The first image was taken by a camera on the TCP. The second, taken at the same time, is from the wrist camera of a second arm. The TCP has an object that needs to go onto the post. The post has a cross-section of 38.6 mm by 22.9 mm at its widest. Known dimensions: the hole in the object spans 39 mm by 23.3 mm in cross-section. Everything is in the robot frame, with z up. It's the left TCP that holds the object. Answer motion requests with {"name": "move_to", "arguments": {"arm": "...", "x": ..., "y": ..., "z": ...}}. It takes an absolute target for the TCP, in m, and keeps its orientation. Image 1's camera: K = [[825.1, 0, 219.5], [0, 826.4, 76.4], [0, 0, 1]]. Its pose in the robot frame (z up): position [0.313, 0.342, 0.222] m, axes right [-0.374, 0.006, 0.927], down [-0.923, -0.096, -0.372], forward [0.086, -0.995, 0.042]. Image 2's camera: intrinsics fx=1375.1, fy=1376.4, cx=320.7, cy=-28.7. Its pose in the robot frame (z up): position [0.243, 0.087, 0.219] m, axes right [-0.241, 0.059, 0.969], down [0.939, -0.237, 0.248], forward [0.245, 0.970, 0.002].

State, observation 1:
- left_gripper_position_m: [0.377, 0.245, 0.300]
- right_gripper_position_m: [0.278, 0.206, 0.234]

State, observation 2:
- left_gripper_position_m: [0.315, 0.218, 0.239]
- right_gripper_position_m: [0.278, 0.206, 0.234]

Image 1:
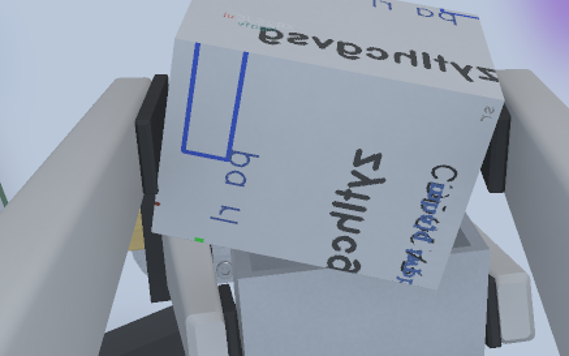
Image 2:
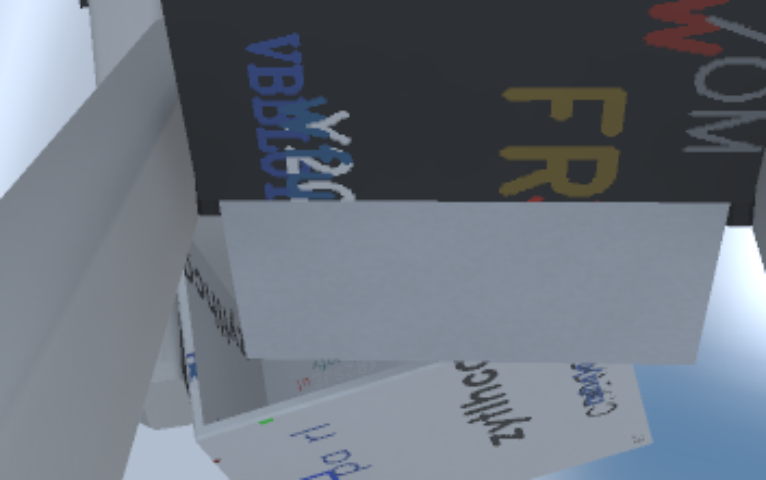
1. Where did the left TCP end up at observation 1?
[0.377, 0.245, 0.300]

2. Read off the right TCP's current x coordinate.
0.278 m

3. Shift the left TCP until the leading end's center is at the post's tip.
{"name": "move_to", "arguments": {"arm": "left", "x": 0.309, "y": 0.211, "z": 0.246}}

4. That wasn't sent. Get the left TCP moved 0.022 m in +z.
{"name": "move_to", "arguments": {"arm": "left", "x": 0.315, "y": 0.218, "z": 0.261}}
